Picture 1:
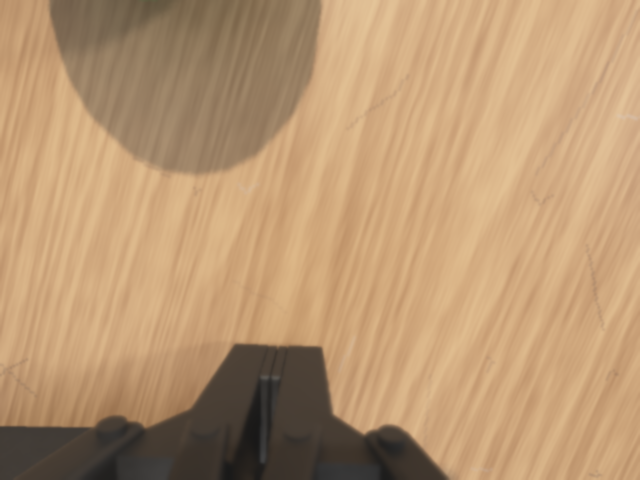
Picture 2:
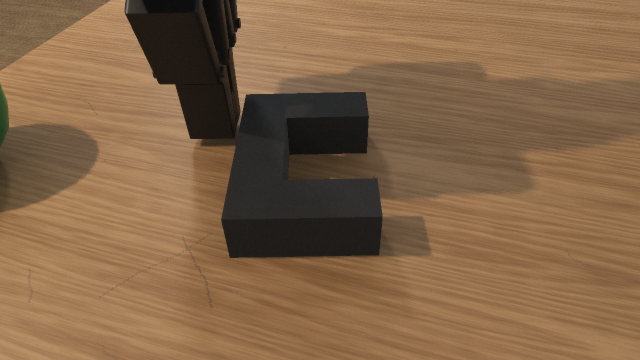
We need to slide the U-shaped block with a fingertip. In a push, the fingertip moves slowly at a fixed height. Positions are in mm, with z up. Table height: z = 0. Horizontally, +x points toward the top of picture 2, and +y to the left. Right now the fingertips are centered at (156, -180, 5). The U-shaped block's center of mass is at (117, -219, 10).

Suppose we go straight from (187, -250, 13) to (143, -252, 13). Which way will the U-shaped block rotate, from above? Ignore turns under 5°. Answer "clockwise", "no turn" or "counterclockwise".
clockwise
